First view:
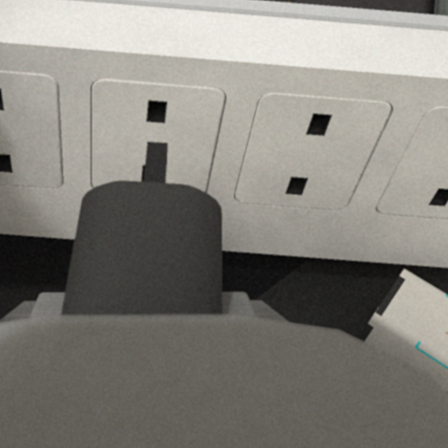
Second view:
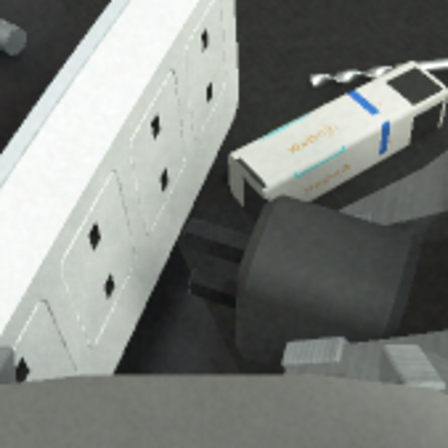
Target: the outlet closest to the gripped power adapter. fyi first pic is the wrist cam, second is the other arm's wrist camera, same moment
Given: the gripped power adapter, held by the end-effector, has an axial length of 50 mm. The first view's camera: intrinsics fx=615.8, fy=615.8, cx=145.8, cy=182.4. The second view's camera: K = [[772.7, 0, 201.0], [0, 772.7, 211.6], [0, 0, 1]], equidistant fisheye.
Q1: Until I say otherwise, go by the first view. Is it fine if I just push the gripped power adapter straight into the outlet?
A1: Not yet. Swing the gripped power adapter's back end 4° nearer to the camera, pivoting on its tip. Roll it 4° clockwise, as seen from its back end. Move the gripped power adapter 1.3 mm to the left and 11.4 mm further from the camera. Then guide it straight in.
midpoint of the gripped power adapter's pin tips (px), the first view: (156, 185)
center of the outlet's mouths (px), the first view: (153, 144)
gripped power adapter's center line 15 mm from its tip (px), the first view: (151, 244)
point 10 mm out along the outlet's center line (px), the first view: (151, 173)
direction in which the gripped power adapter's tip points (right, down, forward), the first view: [0.08, -0.78, 0.62]
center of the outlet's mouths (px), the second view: (102, 262)
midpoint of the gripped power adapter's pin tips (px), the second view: (189, 257)
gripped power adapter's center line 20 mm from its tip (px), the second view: (270, 283)
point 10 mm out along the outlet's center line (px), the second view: (138, 272)
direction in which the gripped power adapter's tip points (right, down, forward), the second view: [-0.93, -0.29, 0.23]
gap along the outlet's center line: 24.4 mm
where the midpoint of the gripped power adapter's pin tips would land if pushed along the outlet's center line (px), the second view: (96, 232)
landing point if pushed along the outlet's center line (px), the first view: (160, 110)
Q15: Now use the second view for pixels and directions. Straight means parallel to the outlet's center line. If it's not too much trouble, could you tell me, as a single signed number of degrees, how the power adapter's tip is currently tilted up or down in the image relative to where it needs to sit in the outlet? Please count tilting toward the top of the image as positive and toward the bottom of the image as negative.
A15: +4°
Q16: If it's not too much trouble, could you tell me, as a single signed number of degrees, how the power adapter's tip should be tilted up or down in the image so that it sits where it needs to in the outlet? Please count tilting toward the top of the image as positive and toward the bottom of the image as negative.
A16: -4°
